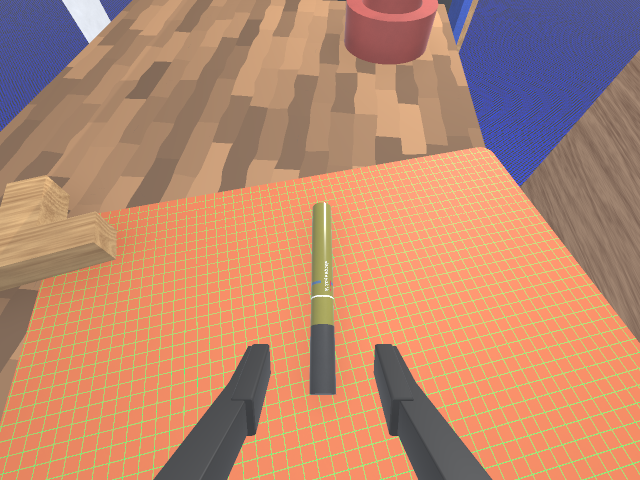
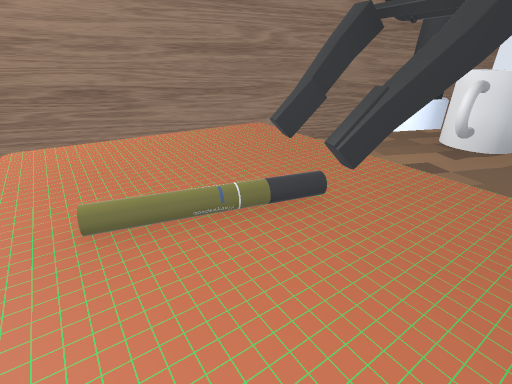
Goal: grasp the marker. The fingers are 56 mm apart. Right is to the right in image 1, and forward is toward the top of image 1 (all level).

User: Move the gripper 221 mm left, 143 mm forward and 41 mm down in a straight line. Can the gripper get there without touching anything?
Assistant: No.
